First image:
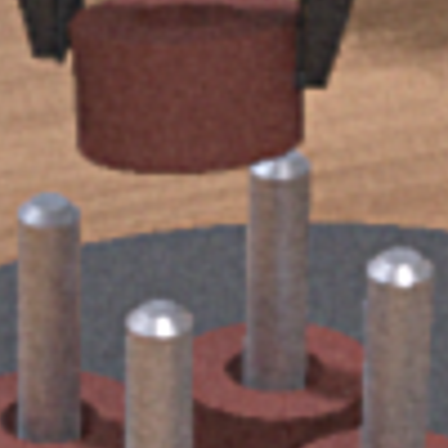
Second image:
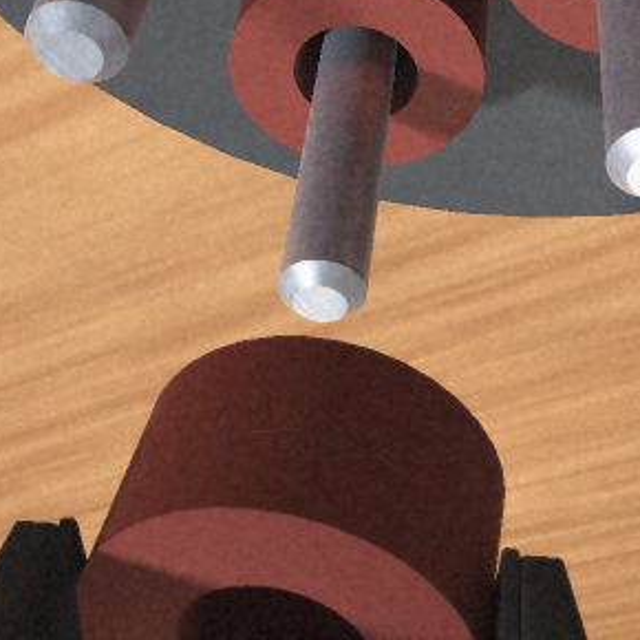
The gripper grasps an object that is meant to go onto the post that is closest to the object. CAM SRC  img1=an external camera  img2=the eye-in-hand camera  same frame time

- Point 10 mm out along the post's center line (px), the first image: (160, 232)
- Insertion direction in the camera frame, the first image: [0.03, 0.86, 0.51]
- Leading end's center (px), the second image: (324, 471)
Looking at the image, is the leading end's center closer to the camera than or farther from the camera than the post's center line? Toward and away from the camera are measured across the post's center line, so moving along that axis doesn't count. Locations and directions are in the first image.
Farther
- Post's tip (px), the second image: (320, 304)
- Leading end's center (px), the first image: (191, 144)
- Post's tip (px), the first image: (160, 309)
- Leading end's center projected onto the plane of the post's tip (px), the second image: (351, 270)
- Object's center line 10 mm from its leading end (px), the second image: (292, 586)
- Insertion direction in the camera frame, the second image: [0.09, -0.66, 0.74]
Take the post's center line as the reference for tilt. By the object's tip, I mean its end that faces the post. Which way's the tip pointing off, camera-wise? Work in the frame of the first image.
Toward the camera.
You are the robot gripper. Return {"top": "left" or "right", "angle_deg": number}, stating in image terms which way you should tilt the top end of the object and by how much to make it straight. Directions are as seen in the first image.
{"top": "right", "angle_deg": 4}
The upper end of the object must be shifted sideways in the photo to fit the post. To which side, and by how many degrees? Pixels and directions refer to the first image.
Right, 4°
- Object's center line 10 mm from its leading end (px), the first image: (186, 58)
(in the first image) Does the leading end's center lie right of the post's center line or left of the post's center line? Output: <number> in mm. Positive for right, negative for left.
3.3
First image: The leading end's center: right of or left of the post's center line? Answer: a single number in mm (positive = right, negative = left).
3.3
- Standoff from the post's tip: 19.1 mm
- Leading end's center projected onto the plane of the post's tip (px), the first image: (189, 293)
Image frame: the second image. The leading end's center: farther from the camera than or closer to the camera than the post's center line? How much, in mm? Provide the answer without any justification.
4.9 mm closer
